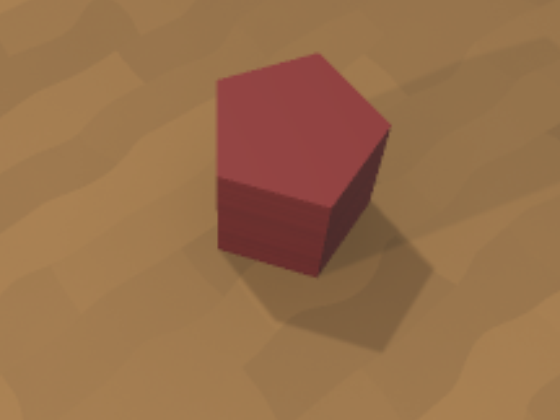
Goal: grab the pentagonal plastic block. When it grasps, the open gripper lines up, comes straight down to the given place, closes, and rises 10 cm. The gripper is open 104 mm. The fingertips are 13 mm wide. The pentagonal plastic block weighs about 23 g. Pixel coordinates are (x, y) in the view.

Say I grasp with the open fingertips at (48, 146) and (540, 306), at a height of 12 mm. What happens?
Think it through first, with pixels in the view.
Way in: clear.
The fingers overlap it by 19 mm from their tips.
Width at the pads: 28 mm
Once gripped, the pads press on it about 20° from head-on.
Weight: about 23 g
Center of mass: (289, 167), 11 mm horizontally from the middle of where it's gripped
The pads can hold that.
Answer: It's held firmly, and lifts cleanly.
